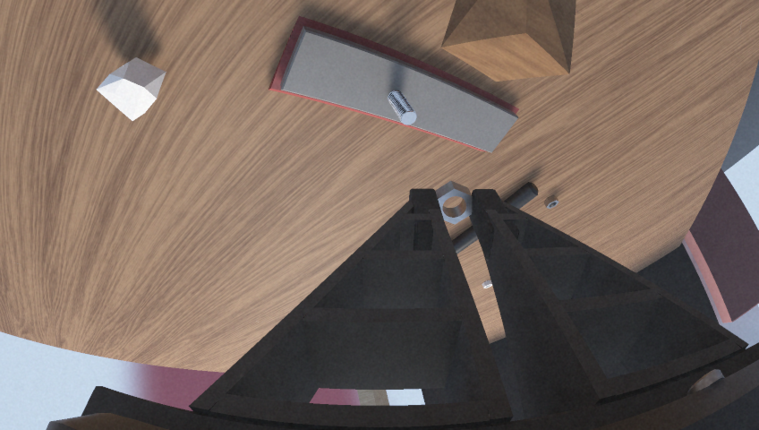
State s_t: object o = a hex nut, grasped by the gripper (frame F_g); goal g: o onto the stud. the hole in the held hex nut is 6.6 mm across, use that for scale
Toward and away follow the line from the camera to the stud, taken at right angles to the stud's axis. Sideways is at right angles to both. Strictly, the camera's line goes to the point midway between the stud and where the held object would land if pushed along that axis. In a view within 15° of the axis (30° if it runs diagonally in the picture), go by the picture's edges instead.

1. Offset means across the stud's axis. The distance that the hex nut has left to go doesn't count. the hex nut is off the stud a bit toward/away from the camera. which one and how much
away, 2.6 mm
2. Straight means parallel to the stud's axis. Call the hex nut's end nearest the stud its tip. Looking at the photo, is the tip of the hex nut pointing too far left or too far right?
It's pointing too far right.
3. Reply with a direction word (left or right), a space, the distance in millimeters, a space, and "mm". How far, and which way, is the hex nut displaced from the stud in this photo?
left 1.6 mm
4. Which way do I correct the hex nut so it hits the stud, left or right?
right
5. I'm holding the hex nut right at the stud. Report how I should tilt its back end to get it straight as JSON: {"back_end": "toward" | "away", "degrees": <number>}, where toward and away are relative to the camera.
{"back_end": "away", "degrees": 24}
